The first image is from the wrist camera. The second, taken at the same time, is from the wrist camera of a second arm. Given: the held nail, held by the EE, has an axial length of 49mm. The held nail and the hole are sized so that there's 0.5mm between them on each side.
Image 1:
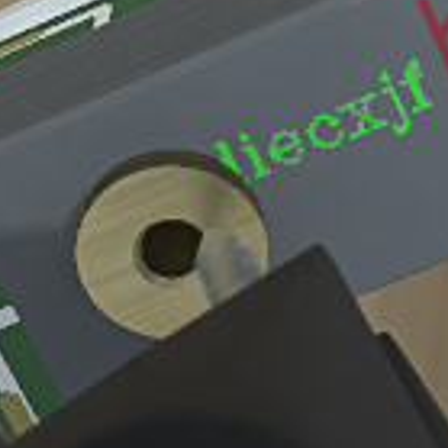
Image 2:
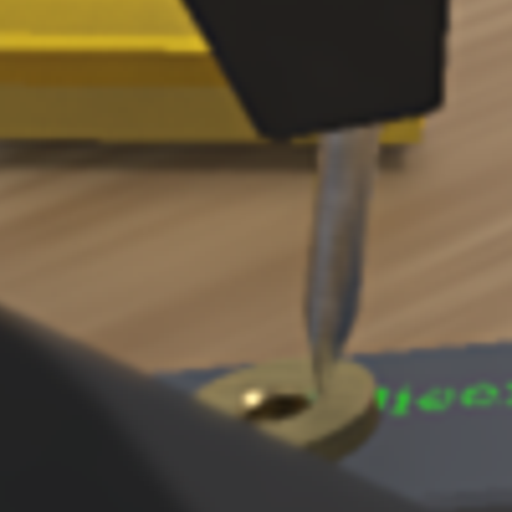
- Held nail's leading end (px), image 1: (208, 232)
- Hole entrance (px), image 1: (172, 253)
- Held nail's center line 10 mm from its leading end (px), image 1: (230, 274)
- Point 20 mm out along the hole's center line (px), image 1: (171, 418)
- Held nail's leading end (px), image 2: (321, 392)
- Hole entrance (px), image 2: (275, 403)
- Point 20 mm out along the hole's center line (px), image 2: (234, 193)
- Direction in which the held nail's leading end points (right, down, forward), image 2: [-0.13, 0.98, 0.16]
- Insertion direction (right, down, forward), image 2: [0.13, 0.94, 0.30]
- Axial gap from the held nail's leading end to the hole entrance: 0.3 mm
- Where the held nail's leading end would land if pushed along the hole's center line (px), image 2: (321, 395)
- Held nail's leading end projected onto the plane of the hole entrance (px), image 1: (208, 230)

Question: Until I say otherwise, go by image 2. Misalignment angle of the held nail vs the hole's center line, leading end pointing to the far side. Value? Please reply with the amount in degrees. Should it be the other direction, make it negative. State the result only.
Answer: -5

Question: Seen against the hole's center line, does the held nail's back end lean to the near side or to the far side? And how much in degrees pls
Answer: 5° to the far side

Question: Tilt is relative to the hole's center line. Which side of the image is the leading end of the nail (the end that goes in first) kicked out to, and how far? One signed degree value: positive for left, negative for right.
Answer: 16°

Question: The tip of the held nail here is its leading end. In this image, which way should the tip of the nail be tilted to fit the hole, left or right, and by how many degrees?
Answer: Right, 16 degrees

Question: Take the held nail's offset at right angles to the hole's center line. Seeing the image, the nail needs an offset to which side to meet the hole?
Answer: The left
